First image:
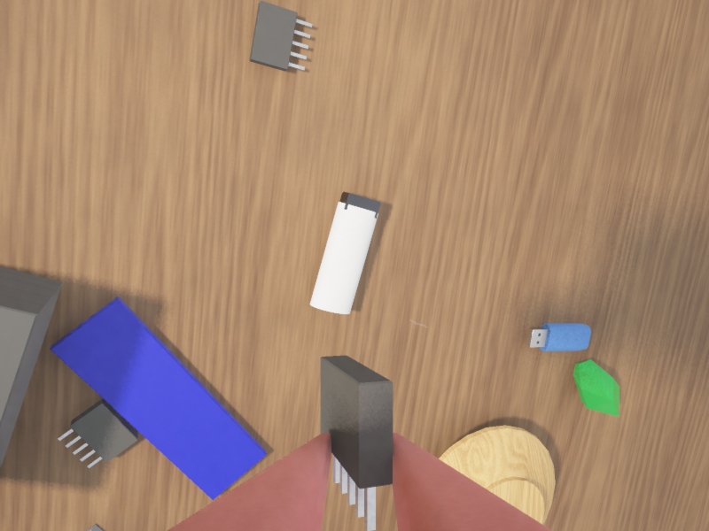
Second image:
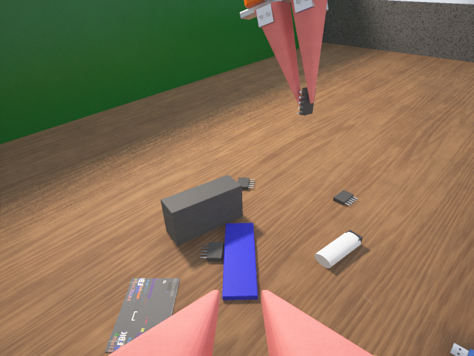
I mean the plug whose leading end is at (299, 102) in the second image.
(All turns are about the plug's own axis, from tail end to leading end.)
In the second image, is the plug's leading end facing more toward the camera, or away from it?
Toward
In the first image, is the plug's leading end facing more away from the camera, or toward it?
Away
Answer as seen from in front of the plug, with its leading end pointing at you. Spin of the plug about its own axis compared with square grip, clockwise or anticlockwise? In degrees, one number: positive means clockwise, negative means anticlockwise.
18
